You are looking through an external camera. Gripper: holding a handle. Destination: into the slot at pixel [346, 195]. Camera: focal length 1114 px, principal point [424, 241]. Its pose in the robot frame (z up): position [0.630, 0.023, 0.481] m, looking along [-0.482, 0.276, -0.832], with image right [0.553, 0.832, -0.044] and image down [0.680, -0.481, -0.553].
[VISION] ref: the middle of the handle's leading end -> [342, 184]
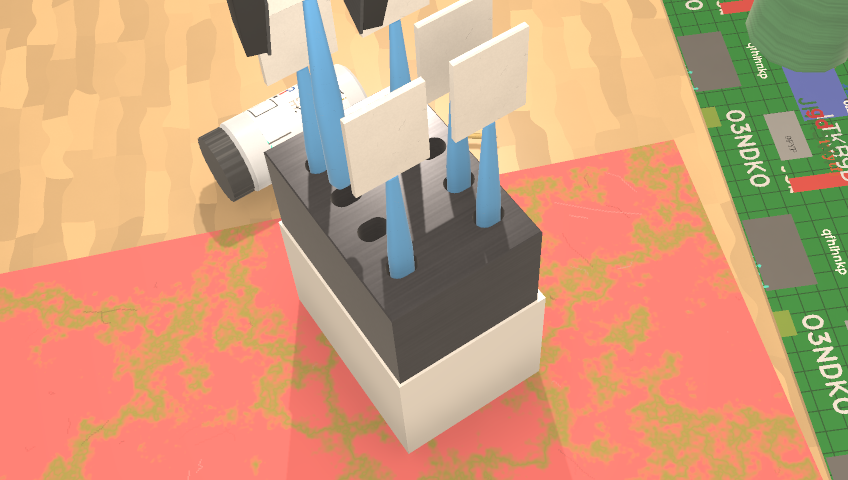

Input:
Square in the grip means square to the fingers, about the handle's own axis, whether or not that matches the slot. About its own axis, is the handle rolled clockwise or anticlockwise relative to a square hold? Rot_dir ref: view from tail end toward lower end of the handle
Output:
Anticlockwise
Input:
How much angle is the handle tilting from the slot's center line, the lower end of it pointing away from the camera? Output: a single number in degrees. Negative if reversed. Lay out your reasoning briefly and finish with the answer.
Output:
Lower end at [342, 184]
50 mm back along its center line: [325, 90]
If it were straight, that would be at [327, 97]
The difference has a component of 6.8 px further from the camera
At about 2.19 px/mm, that's 6.8 / 2.19 = 3.1 mm
Its tail end leans asin(3.1 / 50) = 4° that way, so its lower end points nearer to the camera
Answer: -4
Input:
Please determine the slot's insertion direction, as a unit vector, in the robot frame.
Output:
[0.00, 0.00, -1.00]
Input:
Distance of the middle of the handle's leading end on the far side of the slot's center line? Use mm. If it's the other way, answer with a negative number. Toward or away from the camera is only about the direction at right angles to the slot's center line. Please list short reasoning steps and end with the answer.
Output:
Lower end at [342, 184], slot at [346, 195]
Gap along the axis ≈ 20.5 mm
Pushed straight in, it lands at [348, 214]
Its miss has a component of 19.9 px nearer to the camera
Scale that way ≈ 2.03 px/mm
Offset = 19.9 / 2.03 = 9.8 mm
Answer: -9.8
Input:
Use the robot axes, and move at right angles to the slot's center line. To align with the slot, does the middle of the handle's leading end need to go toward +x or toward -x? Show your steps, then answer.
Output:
Move to the right ≈ 0.6 mm, along [0.40, 0.92, 0.00]
Move further from the camera ≈ 9.8 mm, along [-0.92, 0.40, 0.00]
x: 0.6 × 0.4 + 9.8 × -0.92 = -8.8 mm
Answer: -x
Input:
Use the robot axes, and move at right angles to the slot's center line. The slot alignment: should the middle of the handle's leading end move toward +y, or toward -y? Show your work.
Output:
Move to the right ≈ 0.6 mm, along [0.40, 0.92, 0.00]
Move further from the camera ≈ 9.8 mm, along [-0.92, 0.40, 0.00]
y: 0.6 × 0.92 + 9.8 × 0.4 = 4.5 mm
Answer: +y
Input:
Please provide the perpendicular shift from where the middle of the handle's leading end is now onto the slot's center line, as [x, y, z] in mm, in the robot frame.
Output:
[-8.8, 4.5, 0.0]
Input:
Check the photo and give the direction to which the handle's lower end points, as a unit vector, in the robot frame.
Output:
[0.06, -0.02, -1.00]
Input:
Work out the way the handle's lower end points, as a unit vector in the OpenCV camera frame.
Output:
[0.06, 0.60, 0.80]
